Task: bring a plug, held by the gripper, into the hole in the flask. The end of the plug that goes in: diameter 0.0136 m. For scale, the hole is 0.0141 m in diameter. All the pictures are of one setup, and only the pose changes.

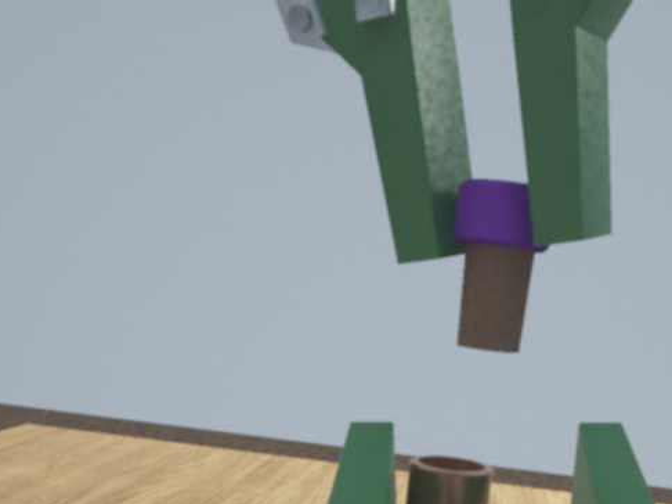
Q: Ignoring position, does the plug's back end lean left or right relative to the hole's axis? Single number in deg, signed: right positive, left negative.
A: 0.0
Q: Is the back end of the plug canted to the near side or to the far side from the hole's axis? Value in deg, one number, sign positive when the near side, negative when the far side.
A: 0.0
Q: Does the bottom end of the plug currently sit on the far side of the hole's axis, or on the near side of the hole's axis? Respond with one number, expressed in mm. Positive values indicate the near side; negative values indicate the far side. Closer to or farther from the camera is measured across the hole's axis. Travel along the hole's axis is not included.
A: -1.0
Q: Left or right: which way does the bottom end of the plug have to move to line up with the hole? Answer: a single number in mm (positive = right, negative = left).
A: -4.5

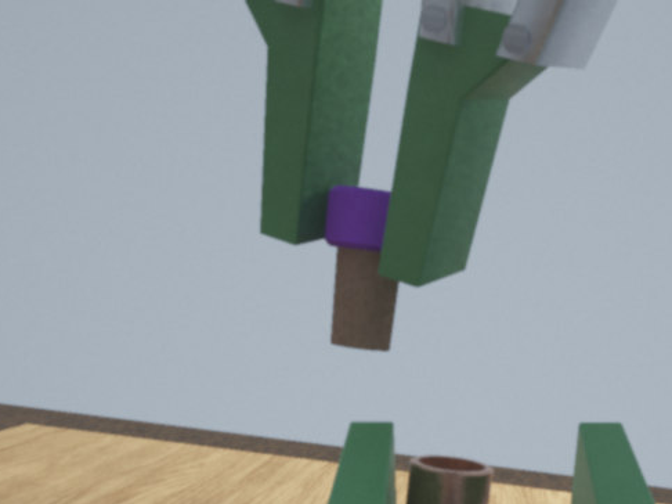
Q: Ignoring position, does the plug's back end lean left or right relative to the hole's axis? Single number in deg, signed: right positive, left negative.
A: +0.6
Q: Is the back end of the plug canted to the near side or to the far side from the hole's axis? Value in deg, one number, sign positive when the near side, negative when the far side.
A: +0.1
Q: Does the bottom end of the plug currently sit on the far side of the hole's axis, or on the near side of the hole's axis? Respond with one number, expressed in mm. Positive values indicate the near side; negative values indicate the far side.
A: -11.5
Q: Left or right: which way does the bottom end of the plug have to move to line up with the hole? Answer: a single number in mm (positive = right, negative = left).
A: +21.8

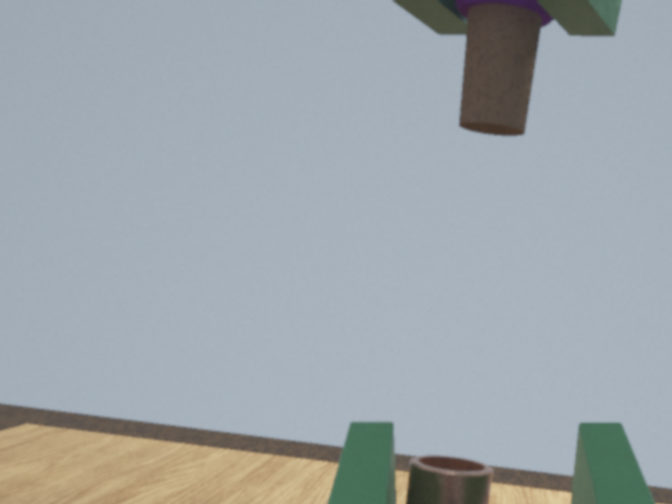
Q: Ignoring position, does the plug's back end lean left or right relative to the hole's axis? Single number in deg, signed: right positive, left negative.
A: 0.0
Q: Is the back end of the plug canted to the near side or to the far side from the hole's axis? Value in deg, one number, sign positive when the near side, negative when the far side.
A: 0.0
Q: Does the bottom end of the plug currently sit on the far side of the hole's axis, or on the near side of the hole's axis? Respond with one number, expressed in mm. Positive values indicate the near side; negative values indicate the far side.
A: 0.0
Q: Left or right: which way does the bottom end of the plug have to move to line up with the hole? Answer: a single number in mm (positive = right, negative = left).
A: 0.0

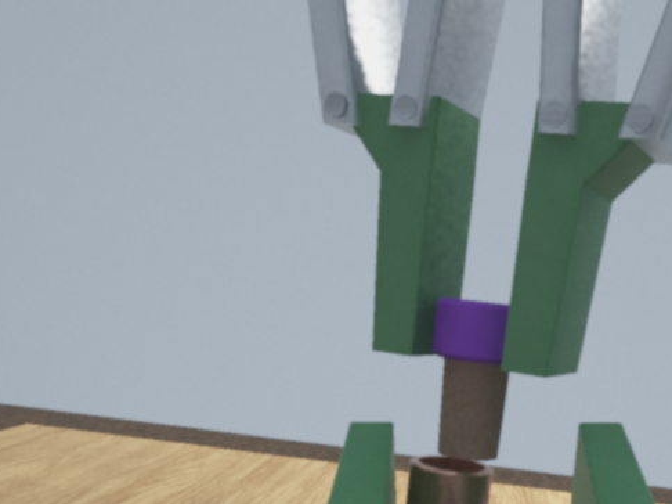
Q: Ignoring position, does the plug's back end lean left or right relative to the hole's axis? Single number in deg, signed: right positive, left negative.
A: -0.8
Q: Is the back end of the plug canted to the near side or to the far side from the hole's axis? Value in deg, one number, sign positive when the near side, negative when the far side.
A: -0.6
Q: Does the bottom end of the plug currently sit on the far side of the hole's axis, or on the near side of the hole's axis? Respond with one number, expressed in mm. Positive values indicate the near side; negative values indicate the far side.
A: -2.5
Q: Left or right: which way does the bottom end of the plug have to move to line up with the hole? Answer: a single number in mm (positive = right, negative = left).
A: -3.0

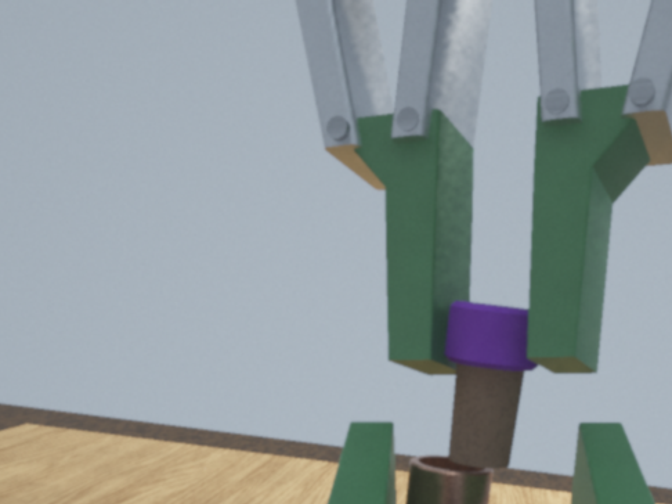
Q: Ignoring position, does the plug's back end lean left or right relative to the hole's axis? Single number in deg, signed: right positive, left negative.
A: 0.0
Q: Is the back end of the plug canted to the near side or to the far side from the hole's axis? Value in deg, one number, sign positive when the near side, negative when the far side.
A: 0.0
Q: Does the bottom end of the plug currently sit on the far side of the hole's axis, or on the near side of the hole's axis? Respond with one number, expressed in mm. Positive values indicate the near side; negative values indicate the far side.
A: +1.4
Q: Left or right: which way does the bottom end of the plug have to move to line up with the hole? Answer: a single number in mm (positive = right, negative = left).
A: -5.5
